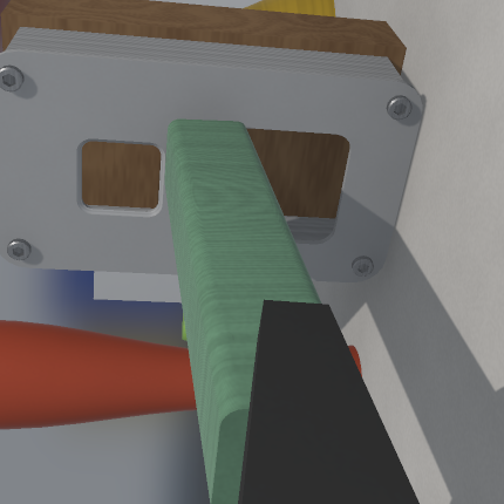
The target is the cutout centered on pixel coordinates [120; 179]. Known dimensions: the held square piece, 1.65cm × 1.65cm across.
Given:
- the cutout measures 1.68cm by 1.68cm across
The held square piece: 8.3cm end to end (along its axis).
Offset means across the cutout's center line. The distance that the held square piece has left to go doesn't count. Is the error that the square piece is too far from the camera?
No
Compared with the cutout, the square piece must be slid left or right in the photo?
Left
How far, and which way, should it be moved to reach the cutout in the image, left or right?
17.6 mm left
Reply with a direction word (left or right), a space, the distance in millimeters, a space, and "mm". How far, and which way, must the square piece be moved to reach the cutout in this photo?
left 17.6 mm
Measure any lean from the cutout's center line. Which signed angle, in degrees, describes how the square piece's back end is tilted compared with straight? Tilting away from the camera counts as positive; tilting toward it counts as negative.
-4°
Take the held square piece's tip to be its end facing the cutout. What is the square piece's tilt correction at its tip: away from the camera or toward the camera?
The tip needs 4° toward the camera.
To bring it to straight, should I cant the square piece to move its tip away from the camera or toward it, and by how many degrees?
Tip toward the camera, 4°
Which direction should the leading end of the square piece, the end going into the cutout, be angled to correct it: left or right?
right
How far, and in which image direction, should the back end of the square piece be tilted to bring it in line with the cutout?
5° to the left
